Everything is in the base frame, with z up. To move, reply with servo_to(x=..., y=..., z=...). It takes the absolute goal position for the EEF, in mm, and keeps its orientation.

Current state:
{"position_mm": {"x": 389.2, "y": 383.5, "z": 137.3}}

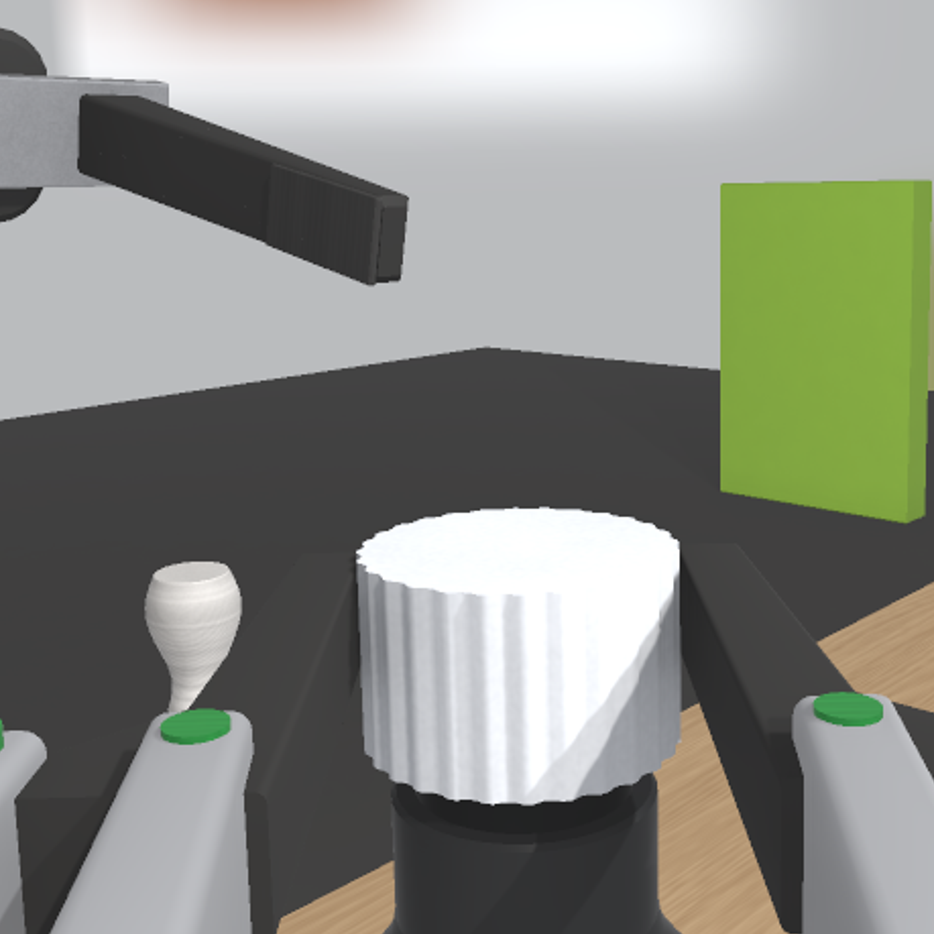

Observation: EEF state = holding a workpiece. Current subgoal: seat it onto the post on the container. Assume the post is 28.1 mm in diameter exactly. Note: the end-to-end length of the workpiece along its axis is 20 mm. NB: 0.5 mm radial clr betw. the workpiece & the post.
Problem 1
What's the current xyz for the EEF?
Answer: {"x": 389.2, "y": 383.5, "z": 137.3}

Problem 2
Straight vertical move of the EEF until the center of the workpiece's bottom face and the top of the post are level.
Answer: servo_to(x=389.2, y=383.5, z=131.9)
